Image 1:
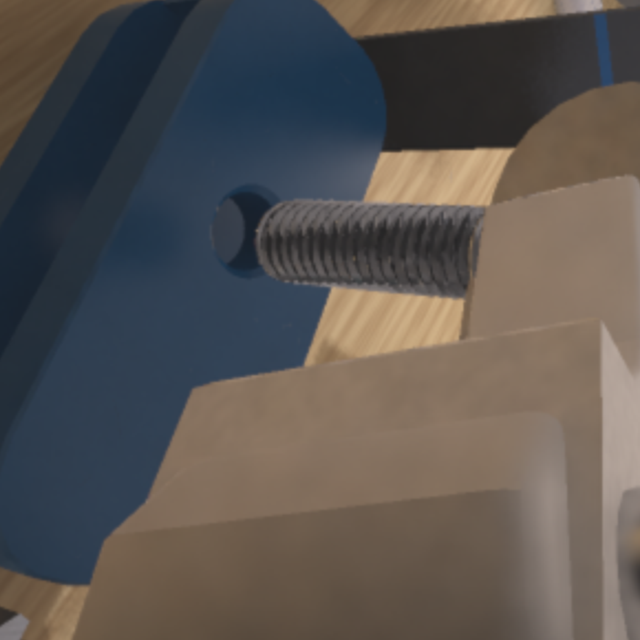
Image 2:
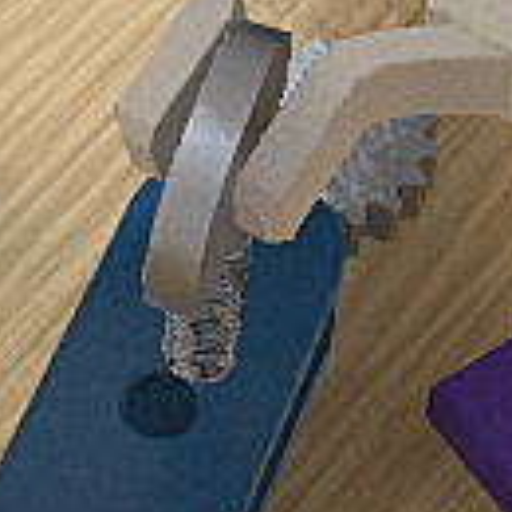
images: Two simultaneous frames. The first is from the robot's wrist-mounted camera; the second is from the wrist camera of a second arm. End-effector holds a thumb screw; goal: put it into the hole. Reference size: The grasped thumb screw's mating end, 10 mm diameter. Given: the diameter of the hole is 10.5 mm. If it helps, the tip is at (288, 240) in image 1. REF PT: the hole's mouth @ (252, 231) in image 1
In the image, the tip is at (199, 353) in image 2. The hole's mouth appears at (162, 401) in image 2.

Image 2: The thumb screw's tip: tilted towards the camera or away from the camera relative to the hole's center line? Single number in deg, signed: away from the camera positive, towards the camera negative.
-1
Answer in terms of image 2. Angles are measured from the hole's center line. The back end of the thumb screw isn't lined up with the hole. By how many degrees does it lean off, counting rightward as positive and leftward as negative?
+2°
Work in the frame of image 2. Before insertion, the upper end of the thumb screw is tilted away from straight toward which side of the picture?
Right
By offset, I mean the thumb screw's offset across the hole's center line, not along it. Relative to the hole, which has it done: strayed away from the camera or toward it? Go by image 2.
away
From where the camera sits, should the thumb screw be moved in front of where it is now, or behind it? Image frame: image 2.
in front
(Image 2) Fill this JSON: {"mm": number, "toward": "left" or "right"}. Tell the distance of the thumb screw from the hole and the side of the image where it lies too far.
{"mm": 5, "toward": "right"}
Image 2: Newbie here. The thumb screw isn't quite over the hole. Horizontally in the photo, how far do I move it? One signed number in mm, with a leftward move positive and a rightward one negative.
+5 mm
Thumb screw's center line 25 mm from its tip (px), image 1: (462, 251)
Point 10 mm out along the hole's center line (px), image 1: (310, 232)
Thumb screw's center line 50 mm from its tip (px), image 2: (224, 121)
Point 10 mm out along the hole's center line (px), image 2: (161, 367)
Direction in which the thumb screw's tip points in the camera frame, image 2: [-0.05, 0.47, 0.88]
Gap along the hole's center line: 12 mm
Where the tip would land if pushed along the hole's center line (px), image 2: (198, 393)
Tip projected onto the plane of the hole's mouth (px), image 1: (217, 238)
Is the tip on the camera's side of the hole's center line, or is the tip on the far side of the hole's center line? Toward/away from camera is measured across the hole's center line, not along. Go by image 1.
Camera's side
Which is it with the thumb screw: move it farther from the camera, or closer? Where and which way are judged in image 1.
Move it farther from the camera, 5 mm.
